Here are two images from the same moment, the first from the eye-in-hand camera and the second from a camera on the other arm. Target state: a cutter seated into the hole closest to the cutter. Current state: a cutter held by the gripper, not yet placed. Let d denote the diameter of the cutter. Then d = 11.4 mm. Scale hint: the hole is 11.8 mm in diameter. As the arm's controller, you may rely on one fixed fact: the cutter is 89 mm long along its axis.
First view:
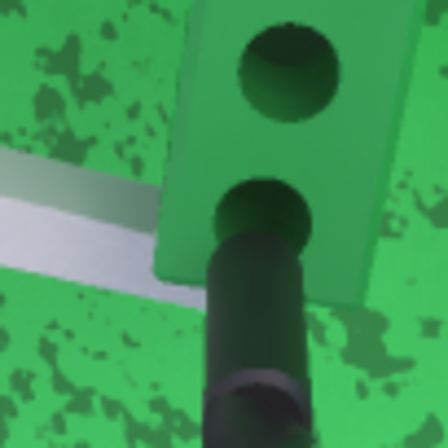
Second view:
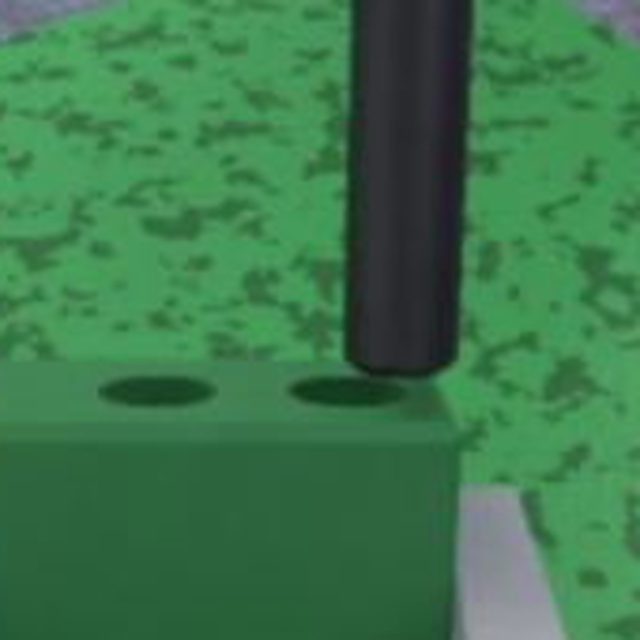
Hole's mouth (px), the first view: x=262, y=224
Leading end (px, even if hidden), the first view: x=254, y=270
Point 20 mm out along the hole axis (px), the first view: x=262, y=290
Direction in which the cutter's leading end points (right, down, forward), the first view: [-0.01, -0.47, 0.88]
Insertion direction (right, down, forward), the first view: [0.00, -0.47, 0.88]
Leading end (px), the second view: x=399, y=367
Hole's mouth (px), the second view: x=347, y=391
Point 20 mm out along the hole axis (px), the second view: x=353, y=187
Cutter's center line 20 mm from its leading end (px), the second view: x=406, y=161
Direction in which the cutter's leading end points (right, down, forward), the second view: [0.00, 0.94, 0.33]
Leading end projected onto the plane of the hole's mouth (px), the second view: x=398, y=391
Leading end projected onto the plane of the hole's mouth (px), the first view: x=254, y=262
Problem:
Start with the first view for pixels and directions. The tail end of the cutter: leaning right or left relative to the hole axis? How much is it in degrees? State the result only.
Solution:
1 degree right
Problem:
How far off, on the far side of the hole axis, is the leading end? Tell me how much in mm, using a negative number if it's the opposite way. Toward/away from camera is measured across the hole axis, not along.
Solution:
5.0
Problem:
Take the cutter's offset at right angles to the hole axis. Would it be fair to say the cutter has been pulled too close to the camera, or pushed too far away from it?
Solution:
pushed
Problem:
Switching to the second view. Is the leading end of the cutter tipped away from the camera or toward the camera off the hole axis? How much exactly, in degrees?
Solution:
1 degree toward
